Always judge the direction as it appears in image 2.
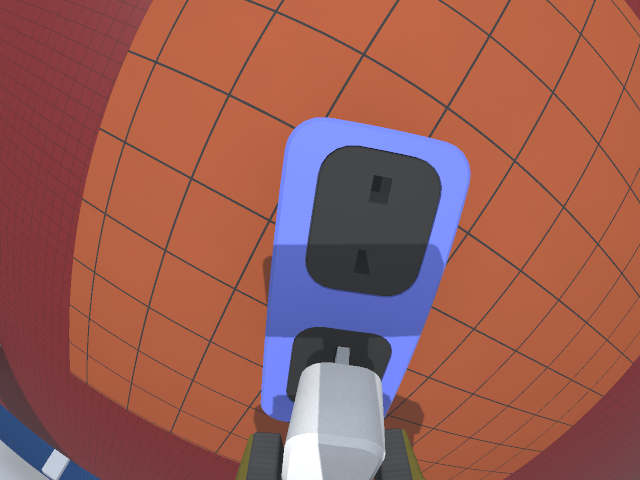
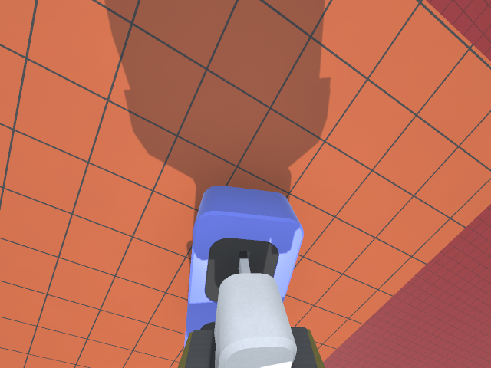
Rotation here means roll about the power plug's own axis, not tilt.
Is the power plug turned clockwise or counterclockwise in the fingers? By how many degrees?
9° clockwise
